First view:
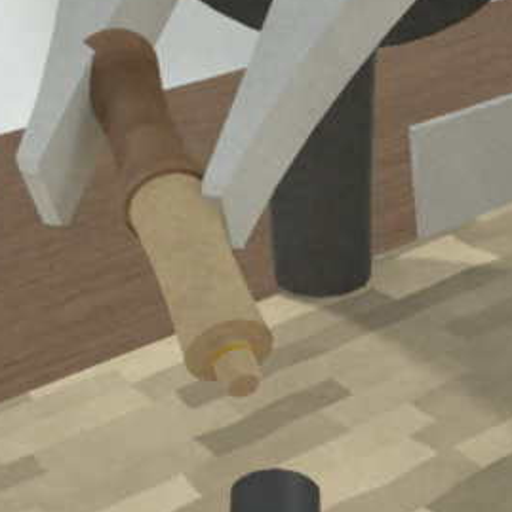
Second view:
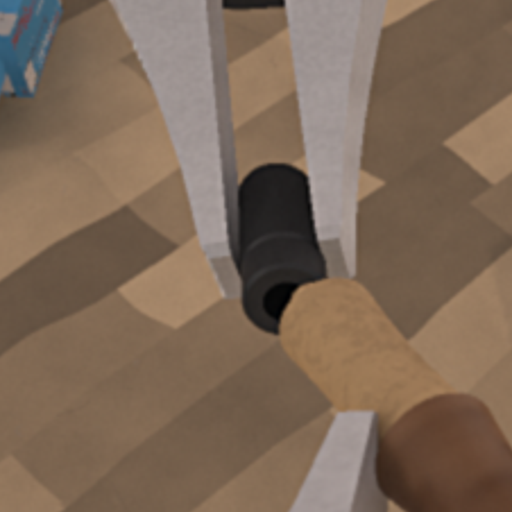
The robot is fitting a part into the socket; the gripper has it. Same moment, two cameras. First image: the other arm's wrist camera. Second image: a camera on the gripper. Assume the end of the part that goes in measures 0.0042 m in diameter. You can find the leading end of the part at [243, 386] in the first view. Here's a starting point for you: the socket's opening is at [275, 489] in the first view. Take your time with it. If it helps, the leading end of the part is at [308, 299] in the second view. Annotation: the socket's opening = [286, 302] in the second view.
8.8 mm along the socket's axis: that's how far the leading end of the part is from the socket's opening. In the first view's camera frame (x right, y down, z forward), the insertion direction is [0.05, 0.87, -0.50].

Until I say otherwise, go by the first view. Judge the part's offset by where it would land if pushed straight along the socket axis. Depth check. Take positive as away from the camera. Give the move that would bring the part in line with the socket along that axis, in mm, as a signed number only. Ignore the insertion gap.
+5.1
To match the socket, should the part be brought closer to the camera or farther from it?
Farther
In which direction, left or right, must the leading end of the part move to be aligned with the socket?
right
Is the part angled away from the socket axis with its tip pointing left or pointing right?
right
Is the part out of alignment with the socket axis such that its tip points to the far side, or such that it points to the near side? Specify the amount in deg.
3.1 degrees to the near side
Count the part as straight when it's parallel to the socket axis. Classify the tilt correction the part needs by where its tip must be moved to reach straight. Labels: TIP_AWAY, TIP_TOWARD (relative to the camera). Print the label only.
TIP_AWAY
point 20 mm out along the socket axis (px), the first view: [276, 329]
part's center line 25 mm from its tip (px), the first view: [174, 215]
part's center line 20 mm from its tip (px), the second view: [401, 409]
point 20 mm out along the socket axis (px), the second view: [297, 422]
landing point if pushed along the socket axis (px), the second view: [302, 252]
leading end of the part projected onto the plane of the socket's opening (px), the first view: [241, 462]
